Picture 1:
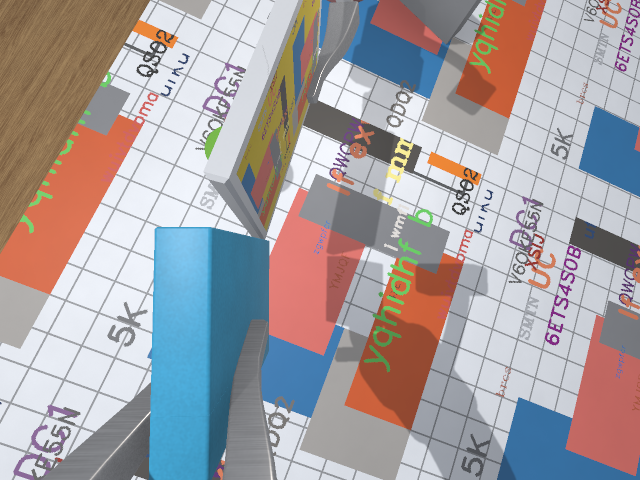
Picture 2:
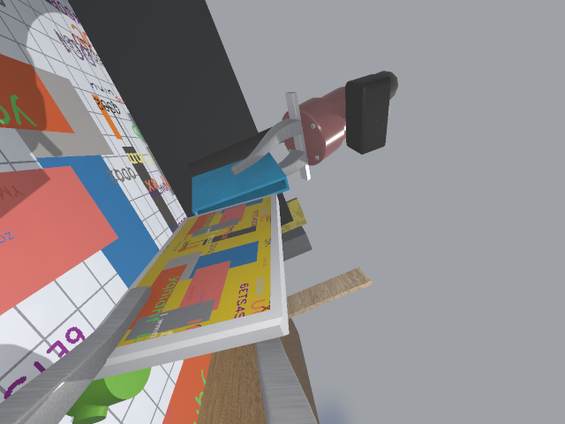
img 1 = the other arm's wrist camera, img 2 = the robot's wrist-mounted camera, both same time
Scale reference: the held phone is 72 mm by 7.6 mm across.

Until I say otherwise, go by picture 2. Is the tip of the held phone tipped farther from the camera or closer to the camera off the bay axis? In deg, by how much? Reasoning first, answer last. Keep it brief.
Tip at [231, 209]
50 mm back along its center line: [217, 244]
If it were straight, that would be at [243, 256]
The difference has a component of 15.0 px closer to the camera
At about 1.26 px/mm, that's 15.0 / 1.26 = 11.9 mm
Its tail end leans asin(11.9 / 50) = 14° that way, so its tip points farther from the camera
=> farther, 14°
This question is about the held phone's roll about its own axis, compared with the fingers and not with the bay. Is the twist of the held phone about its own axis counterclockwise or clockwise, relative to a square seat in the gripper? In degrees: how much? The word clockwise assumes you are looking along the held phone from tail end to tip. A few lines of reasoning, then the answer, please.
Across its tip, its midline runs from [189, 221] to [275, 197]
Square in the fingers, that would run from [185, 210] to [277, 208]
So it's rolled about 15° counterclockwise
=> counterclockwise, 15°
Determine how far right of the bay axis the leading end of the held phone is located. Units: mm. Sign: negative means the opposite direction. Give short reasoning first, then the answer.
Tip at [231, 209], bay at [243, 199]
Gap along the axis ≈ 7.7 mm
Pushed straight in, it lands at [230, 204]
Its miss has a component of 13.3 px left
Scale that way ≈ 1.29 px/mm
Offset = 13.3 / 1.29 = 10.3 mm
=> -10.3
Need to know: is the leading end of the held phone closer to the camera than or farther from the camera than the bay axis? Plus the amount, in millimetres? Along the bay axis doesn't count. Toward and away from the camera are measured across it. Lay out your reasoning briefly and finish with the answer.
Picture 2: tip at [231, 209], bay at [243, 199]
Picture 1: tip at [243, 219], bay at [234, 236]
Let g be the gap along the axis, d the offset away from picture 2's camera, and s the offset to the right in picture 2
s ≈ -10.3 mm
In picture 2 it looks 4.4 mm out along the axis: 0.54 g + 0.84 d + 0.04 s = 4.4
In picture 1 it looks 7.2 mm out along the axis: 1.0 g - 0.02 d + 0.05 s = 7.2
Solving: g = 7.7 mm, d = 0.8 mm
=> farther, 0.8 mm
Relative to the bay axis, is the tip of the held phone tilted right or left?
right
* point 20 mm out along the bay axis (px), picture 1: [235, 183]
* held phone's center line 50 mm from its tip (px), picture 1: [278, 121]
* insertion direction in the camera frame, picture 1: [0.00, 1.00, -0.04]
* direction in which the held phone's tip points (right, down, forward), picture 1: [-0.25, 0.93, -0.25]
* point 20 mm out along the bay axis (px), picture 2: [248, 214]
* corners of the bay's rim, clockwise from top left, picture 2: [196, 212], [284, 179], [286, 188], [201, 220]
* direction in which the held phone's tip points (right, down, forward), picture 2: [-0.04, -0.40, 0.91]
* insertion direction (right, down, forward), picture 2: [-0.30, -0.56, 0.77]
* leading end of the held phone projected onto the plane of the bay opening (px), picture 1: [242, 237]
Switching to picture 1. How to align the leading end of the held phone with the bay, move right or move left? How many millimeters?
left, 3.2 mm
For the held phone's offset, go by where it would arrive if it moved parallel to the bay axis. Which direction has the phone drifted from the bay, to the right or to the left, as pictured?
It has drifted to the right.
